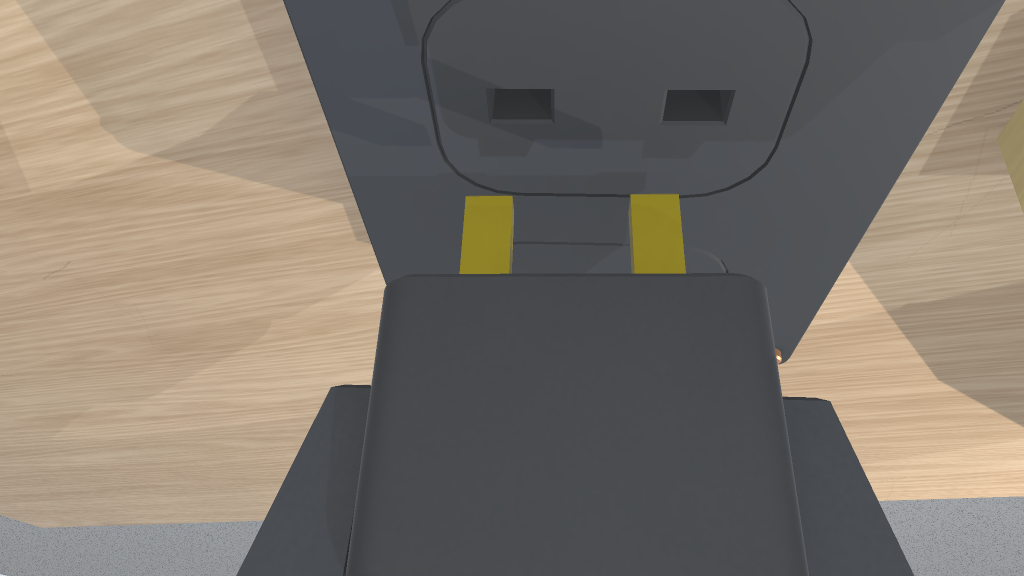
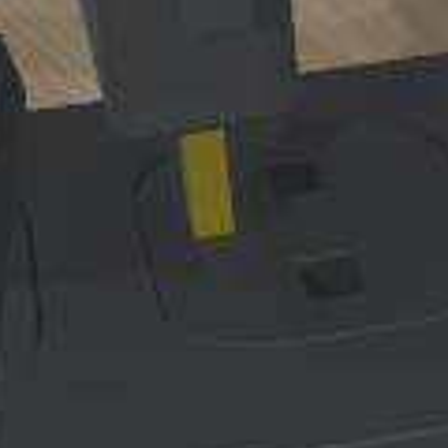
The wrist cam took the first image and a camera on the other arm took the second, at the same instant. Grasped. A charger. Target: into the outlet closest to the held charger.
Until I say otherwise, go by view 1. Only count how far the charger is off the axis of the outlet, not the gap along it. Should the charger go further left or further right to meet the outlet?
right

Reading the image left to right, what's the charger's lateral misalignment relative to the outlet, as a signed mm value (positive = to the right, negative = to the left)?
-5 mm

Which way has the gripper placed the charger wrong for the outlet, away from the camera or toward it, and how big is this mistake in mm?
Away from the camera, 12 mm.
